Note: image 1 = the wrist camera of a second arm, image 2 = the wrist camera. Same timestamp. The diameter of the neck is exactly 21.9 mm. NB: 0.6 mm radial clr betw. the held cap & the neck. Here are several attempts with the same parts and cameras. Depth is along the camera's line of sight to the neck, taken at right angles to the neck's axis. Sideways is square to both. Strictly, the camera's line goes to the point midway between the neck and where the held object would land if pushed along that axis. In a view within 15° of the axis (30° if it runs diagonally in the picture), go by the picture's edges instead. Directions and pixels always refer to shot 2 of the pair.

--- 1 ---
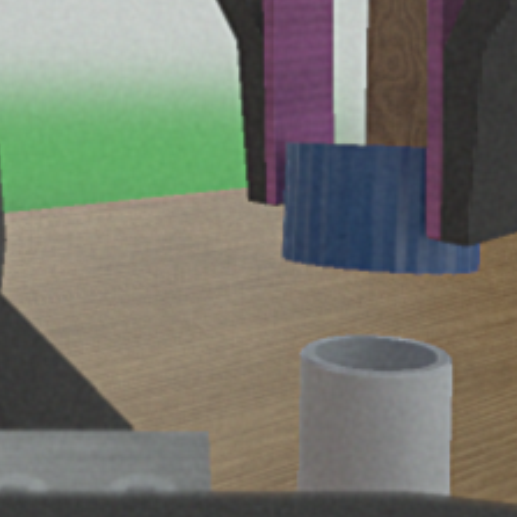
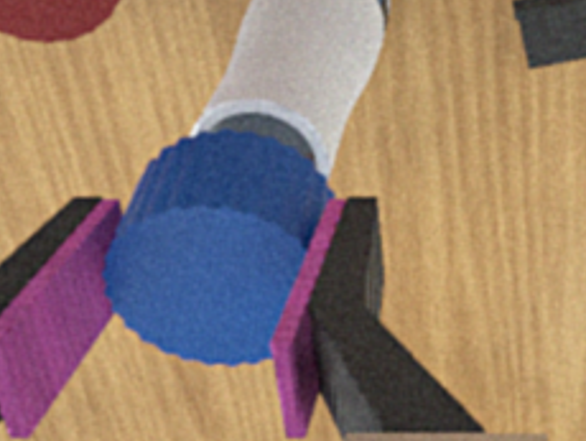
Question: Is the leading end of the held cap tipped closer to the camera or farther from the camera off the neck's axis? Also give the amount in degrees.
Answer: 3 degrees closer
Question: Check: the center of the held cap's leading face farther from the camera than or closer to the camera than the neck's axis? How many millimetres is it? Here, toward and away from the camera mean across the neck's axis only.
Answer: 0.3 mm farther
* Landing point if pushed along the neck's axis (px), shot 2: (259, 164)
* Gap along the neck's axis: 13.4 mm

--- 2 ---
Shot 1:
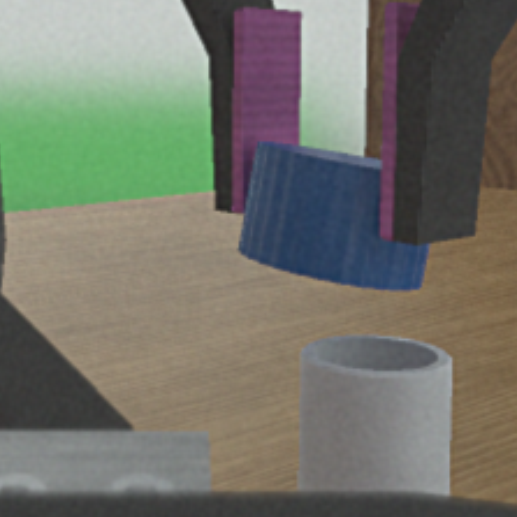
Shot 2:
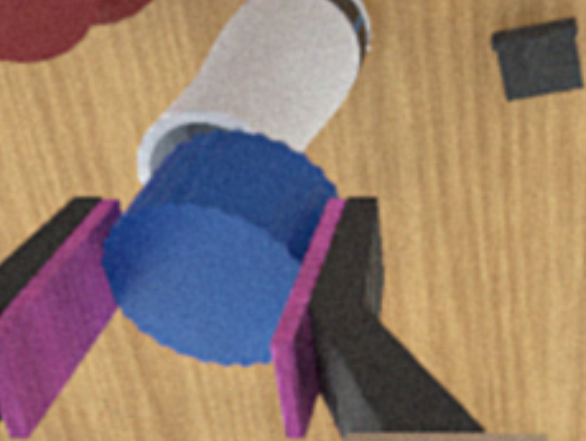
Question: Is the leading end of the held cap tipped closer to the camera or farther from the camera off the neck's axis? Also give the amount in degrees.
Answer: 10 degrees closer
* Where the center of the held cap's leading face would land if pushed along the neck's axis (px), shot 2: (271, 177)
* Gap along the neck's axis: 11.2 mm

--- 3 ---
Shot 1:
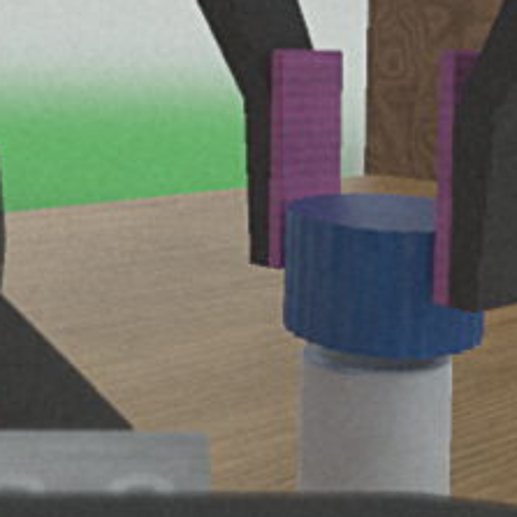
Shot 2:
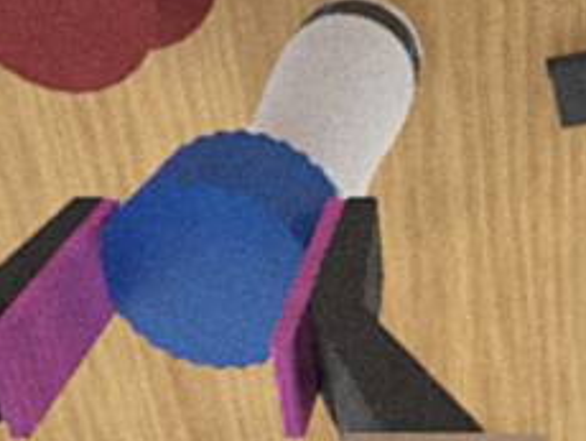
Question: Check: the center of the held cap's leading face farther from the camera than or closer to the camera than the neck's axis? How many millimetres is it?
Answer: 0.4 mm closer
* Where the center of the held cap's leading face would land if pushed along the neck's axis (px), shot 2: (259, 203)
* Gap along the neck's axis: 4.8 mm
